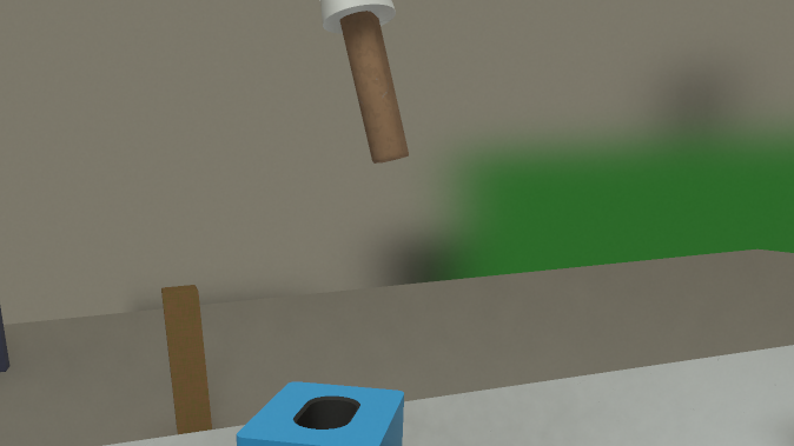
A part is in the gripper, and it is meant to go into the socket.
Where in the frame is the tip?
(391, 159)

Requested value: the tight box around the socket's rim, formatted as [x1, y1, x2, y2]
[296, 396, 357, 428]

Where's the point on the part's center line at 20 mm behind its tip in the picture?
(358, 13)

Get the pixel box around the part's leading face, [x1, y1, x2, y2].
[374, 155, 408, 163]

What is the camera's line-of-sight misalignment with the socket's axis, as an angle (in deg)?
70°

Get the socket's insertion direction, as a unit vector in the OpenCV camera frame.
[-0.02, 0.98, 0.22]

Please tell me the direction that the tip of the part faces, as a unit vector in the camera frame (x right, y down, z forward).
[0.23, 0.96, 0.17]

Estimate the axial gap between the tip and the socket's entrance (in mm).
26.8 mm

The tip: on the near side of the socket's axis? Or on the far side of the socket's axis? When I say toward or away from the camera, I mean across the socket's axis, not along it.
far side

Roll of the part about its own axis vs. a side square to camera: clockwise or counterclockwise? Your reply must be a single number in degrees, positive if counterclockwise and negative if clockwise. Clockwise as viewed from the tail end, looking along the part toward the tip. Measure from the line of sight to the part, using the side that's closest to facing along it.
-10

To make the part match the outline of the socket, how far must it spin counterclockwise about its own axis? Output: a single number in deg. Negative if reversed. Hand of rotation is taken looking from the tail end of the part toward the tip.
1

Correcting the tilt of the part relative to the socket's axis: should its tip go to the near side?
no

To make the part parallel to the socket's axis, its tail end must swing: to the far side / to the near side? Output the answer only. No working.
near side

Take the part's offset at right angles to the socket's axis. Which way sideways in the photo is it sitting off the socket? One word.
right

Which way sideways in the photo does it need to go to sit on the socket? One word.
left

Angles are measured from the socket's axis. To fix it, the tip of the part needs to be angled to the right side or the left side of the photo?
It needs to be angled to the left side.

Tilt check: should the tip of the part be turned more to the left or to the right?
left
